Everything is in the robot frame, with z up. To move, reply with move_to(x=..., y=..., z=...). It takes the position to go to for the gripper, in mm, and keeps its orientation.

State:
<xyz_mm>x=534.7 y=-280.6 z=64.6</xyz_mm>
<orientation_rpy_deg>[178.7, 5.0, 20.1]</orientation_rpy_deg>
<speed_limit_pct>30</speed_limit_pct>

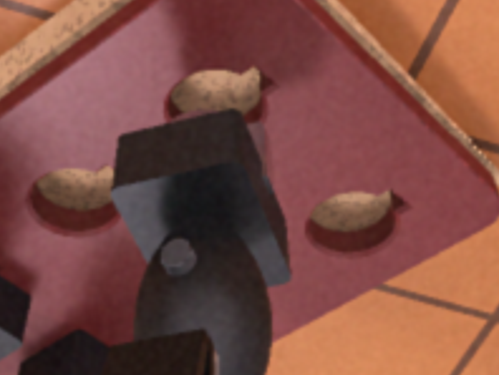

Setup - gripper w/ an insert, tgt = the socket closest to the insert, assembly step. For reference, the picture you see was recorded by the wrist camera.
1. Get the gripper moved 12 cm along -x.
move_to(x=414.7, y=-280.6, z=64.6)
